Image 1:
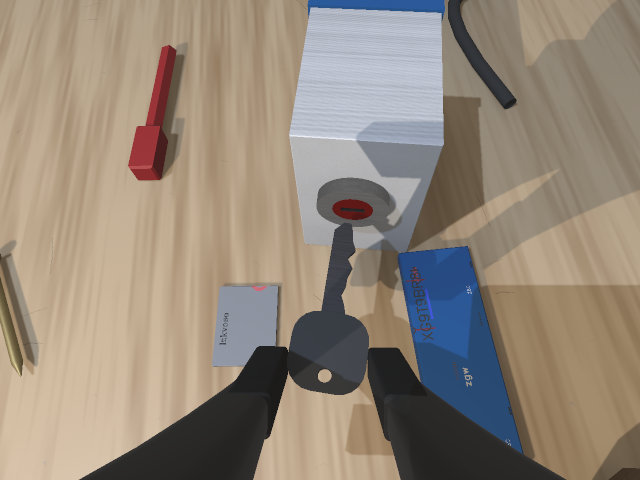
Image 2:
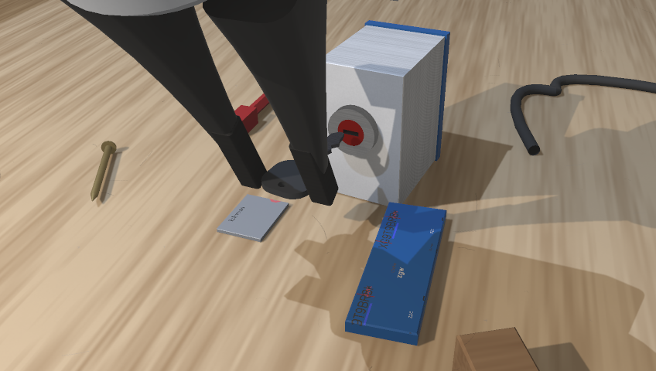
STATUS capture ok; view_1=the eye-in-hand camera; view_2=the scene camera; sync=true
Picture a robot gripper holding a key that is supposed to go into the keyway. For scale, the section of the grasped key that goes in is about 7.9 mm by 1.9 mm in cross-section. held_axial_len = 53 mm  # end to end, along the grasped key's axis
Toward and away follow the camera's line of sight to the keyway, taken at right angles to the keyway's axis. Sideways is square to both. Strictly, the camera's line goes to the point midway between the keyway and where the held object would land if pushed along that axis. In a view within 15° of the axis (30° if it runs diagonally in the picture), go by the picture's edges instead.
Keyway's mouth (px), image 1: (352, 209)
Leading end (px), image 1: (347, 224)
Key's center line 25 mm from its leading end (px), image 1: (336, 296)
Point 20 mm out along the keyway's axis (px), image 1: (348, 263)
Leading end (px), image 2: (341, 134)
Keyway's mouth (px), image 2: (350, 132)
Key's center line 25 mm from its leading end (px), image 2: (313, 159)
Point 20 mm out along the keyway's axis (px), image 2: (331, 151)
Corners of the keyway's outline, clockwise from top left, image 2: (342, 129), (358, 132), (358, 136), (343, 133)
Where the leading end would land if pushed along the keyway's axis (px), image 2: (348, 127)
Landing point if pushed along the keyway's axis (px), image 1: (349, 205)

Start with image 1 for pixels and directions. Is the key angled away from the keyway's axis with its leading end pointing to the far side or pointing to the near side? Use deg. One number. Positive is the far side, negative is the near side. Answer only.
-2

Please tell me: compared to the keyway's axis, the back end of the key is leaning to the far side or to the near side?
Far side

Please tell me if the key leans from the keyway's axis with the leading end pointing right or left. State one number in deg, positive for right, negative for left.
+3

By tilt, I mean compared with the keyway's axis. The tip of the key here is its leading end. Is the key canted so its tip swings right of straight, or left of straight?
Right

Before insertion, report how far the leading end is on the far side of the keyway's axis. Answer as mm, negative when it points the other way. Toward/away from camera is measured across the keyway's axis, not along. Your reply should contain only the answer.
-2.5

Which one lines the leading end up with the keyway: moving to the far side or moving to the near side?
Far side
